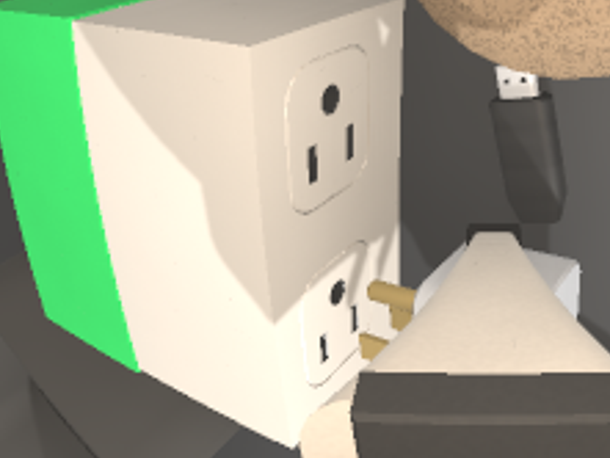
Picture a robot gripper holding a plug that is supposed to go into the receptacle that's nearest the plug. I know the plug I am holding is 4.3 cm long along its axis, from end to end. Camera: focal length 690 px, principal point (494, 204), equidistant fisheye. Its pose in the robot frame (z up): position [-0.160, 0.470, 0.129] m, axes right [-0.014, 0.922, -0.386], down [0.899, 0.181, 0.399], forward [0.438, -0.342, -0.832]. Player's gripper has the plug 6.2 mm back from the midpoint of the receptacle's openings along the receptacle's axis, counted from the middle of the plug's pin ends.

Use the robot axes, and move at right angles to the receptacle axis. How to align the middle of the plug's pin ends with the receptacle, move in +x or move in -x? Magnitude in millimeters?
0.0 mm
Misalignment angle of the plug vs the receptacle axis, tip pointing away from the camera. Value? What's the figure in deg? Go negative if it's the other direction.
+5
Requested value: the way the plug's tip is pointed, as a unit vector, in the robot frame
[0.02, -1.00, -0.04]
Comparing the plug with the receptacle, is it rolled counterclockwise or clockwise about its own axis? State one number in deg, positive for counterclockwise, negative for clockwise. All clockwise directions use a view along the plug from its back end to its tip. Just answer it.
0
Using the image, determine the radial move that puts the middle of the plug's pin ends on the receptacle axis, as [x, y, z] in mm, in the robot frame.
[0.0, 0.0, 5.0]
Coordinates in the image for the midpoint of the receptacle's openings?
(338, 314)
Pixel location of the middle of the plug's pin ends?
(374, 311)
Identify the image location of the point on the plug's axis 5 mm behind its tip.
(392, 316)
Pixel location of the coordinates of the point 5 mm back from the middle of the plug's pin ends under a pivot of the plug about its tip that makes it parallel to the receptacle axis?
(393, 317)
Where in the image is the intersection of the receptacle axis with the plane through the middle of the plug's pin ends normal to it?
(362, 322)
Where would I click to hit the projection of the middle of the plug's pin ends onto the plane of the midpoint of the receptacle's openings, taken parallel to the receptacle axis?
(350, 302)
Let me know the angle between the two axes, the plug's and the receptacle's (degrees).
5
